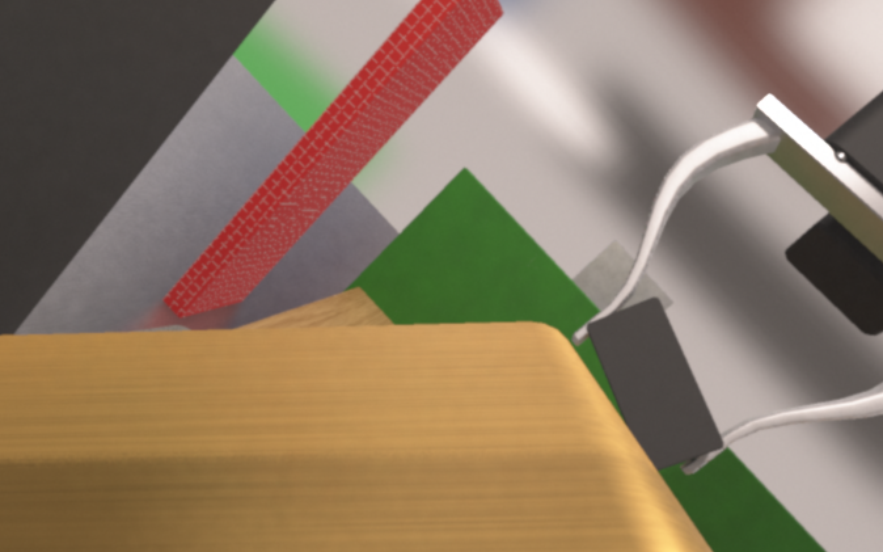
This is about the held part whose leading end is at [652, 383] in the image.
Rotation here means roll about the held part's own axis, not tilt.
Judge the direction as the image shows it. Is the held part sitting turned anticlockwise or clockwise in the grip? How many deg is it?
clockwise, 18.3°
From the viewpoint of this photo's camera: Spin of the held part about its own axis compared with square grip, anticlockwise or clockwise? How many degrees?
clockwise, 18.3°
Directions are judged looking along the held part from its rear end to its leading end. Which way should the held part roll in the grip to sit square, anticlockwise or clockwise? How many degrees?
clockwise, 18.3°
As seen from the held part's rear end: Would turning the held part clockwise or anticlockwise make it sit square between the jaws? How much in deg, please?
clockwise, 18.3°
